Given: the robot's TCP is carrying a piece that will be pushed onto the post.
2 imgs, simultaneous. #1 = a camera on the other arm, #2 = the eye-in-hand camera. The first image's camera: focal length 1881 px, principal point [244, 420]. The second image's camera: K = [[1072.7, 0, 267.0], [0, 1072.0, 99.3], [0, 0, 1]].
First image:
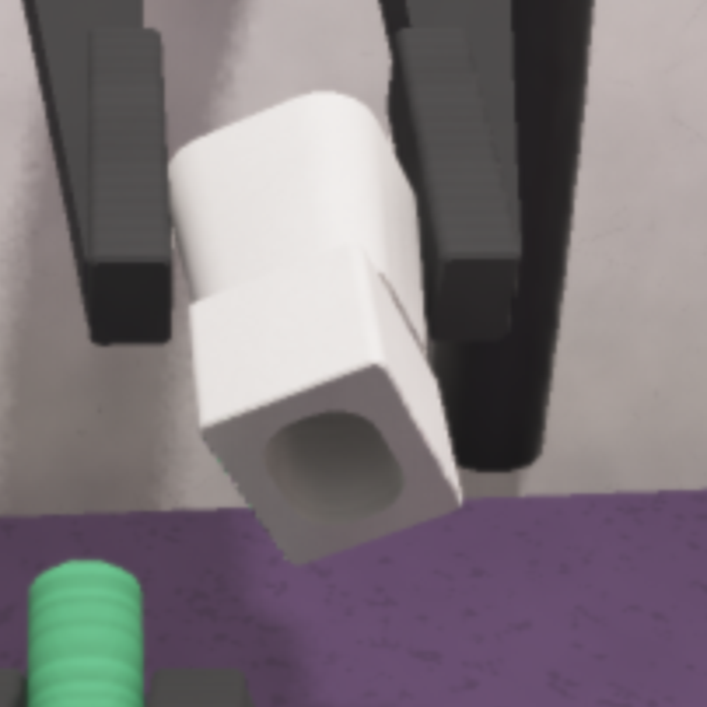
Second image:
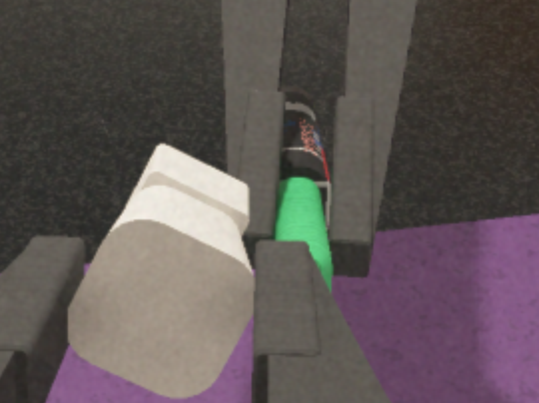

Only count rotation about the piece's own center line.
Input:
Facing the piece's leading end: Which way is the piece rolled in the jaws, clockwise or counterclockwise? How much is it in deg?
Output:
27° counterclockwise
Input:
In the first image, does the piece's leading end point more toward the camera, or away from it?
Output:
Toward
